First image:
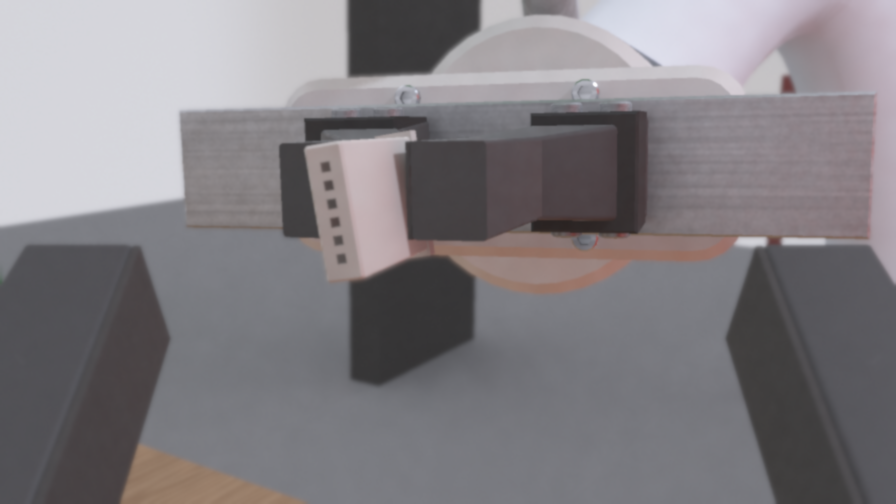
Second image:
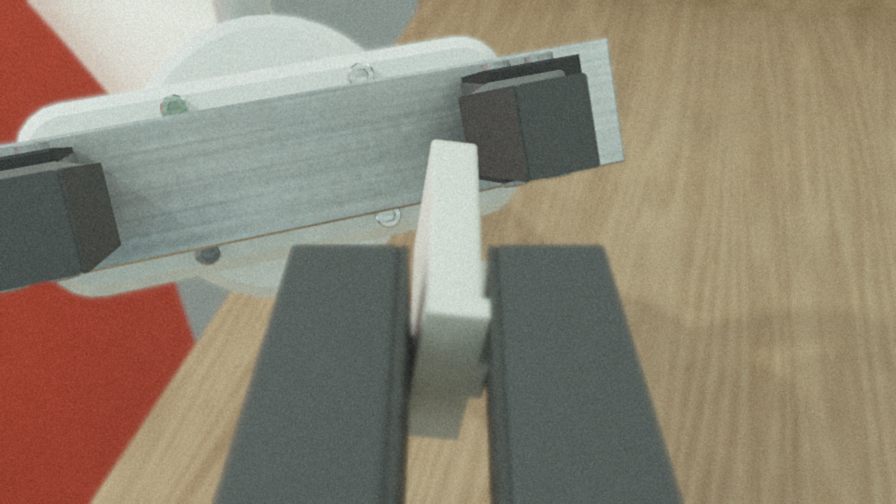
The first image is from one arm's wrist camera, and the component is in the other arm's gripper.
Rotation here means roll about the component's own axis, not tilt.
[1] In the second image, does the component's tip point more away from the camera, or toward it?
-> away
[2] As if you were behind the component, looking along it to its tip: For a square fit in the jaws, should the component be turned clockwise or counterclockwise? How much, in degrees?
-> counterclockwise, 8°
